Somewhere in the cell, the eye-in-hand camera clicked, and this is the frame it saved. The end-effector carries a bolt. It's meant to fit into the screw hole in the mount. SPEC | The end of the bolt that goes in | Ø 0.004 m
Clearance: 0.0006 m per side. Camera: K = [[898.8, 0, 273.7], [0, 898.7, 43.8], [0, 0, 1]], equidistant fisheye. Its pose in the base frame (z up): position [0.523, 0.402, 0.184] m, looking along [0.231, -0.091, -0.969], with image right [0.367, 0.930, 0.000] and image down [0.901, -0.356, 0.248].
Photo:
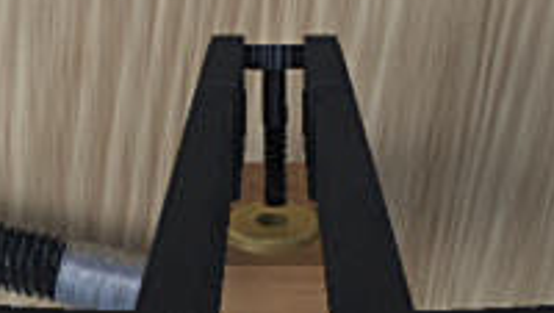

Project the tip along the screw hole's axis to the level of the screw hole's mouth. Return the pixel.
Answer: (275, 217)
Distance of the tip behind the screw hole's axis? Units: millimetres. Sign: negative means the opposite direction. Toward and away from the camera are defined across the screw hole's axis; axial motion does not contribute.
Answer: 0.8
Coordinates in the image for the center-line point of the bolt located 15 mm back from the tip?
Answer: (274, 109)
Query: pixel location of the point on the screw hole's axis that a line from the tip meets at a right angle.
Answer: (272, 207)
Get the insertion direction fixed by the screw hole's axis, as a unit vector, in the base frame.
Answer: [0.93, -0.37, 0.00]
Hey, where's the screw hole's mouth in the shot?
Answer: (272, 219)
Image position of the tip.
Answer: (275, 205)
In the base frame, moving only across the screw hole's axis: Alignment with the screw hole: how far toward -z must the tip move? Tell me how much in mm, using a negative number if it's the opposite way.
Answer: -0.8
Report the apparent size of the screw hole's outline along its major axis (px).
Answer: 33
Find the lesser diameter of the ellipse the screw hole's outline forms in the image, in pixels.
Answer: 14
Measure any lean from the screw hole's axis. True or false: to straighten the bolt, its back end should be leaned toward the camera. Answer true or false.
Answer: true
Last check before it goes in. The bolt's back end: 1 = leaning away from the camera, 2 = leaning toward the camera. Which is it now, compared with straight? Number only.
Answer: 1
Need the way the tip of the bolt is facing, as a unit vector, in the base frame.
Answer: [0.91, -0.35, 0.24]
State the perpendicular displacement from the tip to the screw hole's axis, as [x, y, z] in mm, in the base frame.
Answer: [-0.2, -0.5, 0.8]
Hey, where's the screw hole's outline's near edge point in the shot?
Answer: (271, 227)
